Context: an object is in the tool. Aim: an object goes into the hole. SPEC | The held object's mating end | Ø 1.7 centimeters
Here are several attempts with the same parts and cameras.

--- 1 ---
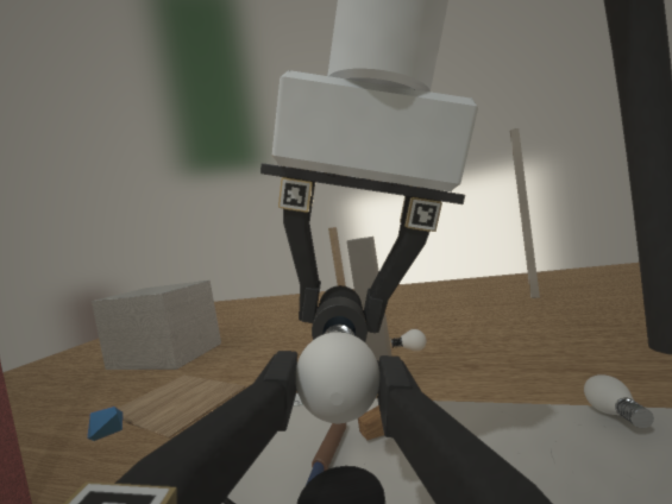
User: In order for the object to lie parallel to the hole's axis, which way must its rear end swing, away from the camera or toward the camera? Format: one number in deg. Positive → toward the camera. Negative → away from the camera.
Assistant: 0.0
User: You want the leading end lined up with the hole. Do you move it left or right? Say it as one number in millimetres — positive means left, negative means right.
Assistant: 0
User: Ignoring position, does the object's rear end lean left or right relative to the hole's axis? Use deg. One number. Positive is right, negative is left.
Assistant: 0.0
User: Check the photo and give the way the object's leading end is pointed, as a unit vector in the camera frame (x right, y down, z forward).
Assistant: [0.03, -0.09, 1.00]

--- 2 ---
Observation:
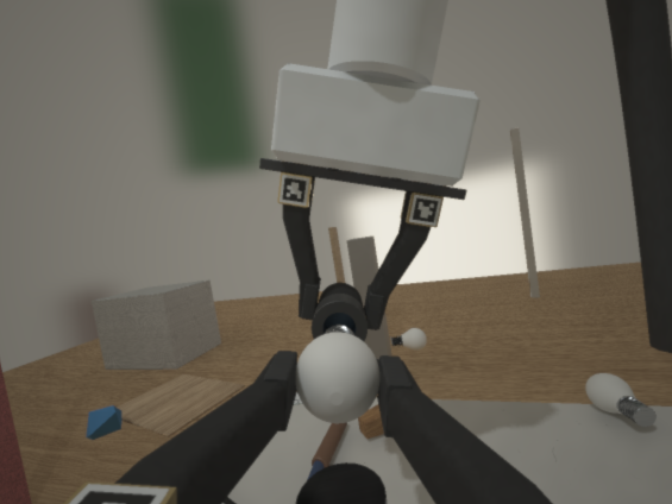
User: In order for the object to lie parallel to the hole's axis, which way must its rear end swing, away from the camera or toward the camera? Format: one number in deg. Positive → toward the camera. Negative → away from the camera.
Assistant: -0.2
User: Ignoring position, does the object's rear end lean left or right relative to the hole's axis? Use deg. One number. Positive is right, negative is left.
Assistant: 0.0
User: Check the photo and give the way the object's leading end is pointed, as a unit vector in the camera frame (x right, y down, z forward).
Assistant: [0.03, -0.08, 1.00]

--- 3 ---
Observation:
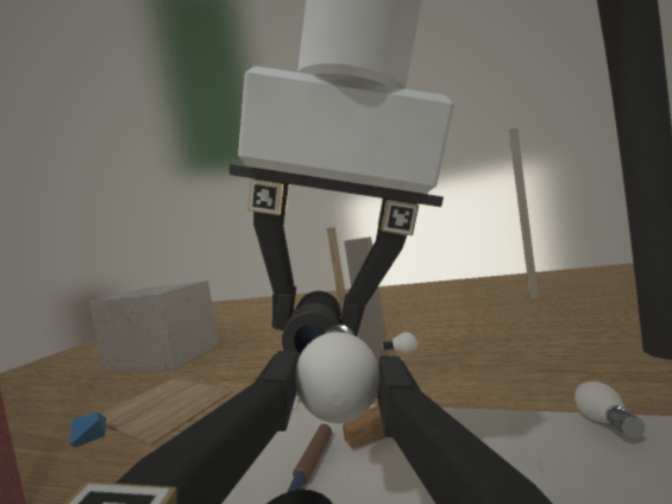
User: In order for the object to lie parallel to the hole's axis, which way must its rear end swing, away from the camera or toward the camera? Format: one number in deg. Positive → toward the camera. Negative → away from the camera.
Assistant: 0.0
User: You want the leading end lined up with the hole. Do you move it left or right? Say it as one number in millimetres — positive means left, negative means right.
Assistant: 14
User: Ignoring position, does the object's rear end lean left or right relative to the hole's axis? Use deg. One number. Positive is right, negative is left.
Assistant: 0.0
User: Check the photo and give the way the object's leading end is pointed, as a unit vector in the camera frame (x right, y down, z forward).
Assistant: [0.03, -0.09, 1.00]

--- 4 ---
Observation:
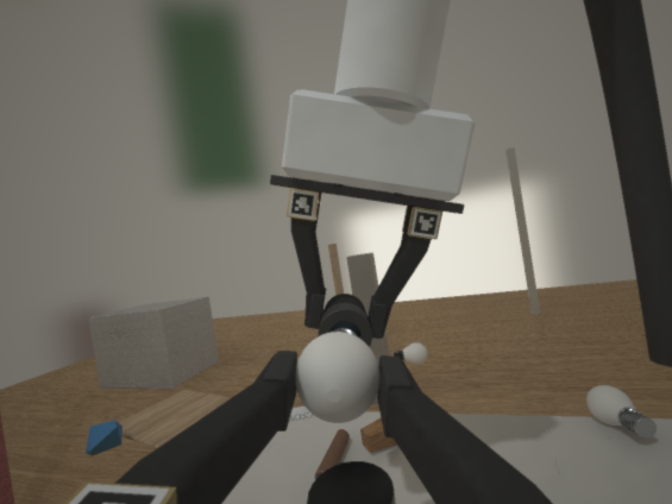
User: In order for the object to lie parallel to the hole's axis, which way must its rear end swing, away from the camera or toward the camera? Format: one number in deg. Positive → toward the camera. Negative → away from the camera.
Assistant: -0.1
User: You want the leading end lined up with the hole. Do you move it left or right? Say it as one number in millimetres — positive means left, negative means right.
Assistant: -1
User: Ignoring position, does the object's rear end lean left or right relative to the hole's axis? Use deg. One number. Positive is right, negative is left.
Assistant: -3.2
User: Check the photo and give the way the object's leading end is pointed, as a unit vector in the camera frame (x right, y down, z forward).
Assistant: [0.08, -0.03, 1.00]

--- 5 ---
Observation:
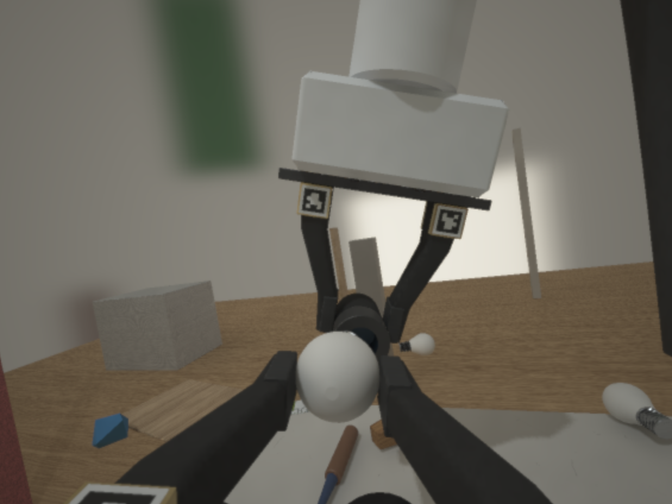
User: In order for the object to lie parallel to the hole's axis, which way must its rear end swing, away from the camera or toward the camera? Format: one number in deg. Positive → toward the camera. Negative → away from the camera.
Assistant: -5.9
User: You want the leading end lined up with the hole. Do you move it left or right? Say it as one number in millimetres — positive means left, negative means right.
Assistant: -8
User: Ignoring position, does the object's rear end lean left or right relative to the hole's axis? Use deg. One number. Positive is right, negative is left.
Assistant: -5.1
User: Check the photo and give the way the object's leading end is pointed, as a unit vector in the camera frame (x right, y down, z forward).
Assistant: [0.13, 0.01, 0.99]
